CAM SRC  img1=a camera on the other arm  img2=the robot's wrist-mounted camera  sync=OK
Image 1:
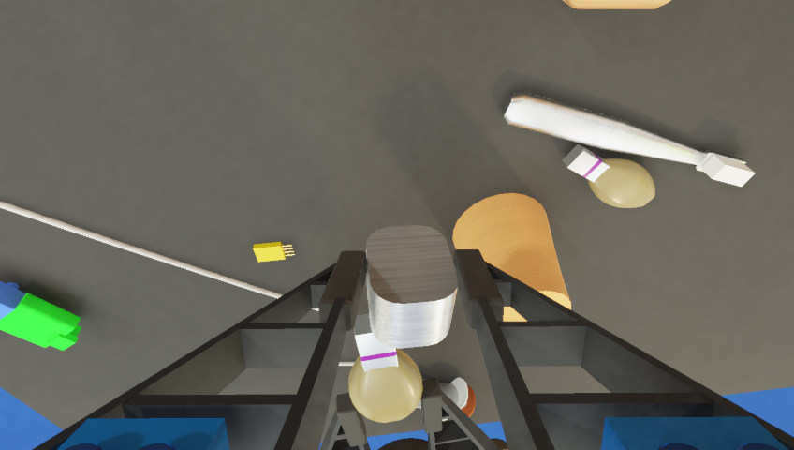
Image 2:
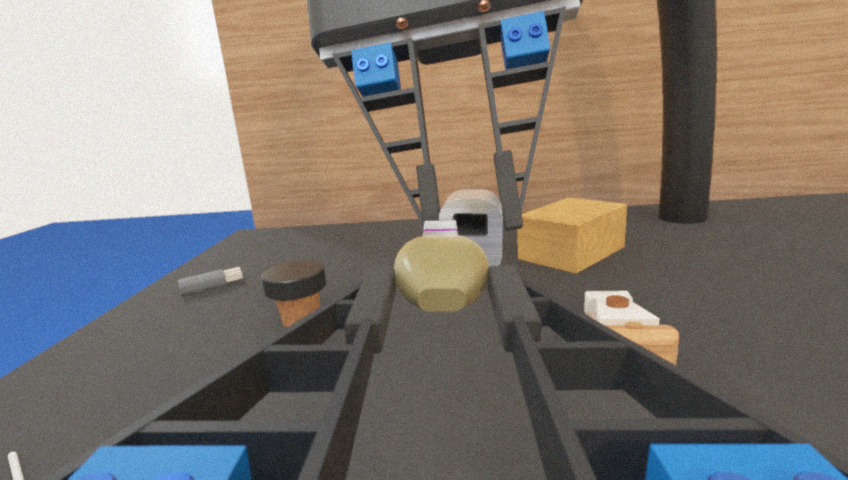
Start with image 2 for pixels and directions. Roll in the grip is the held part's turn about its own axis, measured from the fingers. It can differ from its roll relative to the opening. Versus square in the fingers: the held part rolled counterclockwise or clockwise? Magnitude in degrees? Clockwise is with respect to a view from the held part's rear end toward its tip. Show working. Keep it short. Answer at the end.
Across its tip, its midline runs from (425,230) to (455,229)
Square in the fingers, that would run from (425,230) to (455,229)
So it's rolled about 0°
=> 0 deg
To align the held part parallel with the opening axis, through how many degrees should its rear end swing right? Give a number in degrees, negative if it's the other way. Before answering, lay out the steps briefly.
Tip at (440,230)
50 mm back along its center line: (441,283)
If it were straight, that would be at (417,281)
The difference has a component of 23.1 px right
At about 3.96 px/mm, that's 23.1 / 3.96 = 5.8 mm
Its rear end leans asin(5.8 / 50) = 7° that way, so its tip points left
=> -7
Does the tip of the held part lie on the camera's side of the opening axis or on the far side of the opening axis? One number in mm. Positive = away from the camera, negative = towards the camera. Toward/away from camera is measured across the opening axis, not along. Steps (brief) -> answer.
Image 2: tip at (440,230), opening at (470,224)
Image 1: tip at (372,322), opening at (409,318)
Let g be the gap along the axis, d the offset away from image 2's camera, and s the offset to the right in image 2
s ≈ -9.6 mm
In image 2 it looks 4.0 mm out along the axis: 0.26 g + 0.96 d + 0.11 s = 4.0
In image 1 it looks 2.1 mm out along the axis: 0.6 g - 0.69 d - 0.41 s = 2.1
Solving: g = 2.3 mm, d = 4.6 mm
=> 4.6
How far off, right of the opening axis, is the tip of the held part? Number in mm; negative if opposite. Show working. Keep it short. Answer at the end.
Tip at (440,230), opening at (470,224)
Gap along the axis ≈ 2.3 mm
Pushed straight in, it lands at (441,228)
Its miss has a component of 26.5 px left
Scale that way ≈ 2.77 px/mm
Offset = 26.5 / 2.77 = 9.6 mm
=> -9.6
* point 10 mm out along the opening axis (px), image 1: (407,339)
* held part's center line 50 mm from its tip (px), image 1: (389,401)
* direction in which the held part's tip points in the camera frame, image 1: [-0.09, -0.74, -0.67]
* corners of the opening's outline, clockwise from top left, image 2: (454,214), (486,214), (486,234), (454,234)
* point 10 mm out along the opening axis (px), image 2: (468,232)
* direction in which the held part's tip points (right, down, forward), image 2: [0.03, -0.29, 0.96]
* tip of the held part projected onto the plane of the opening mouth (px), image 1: (372,317)
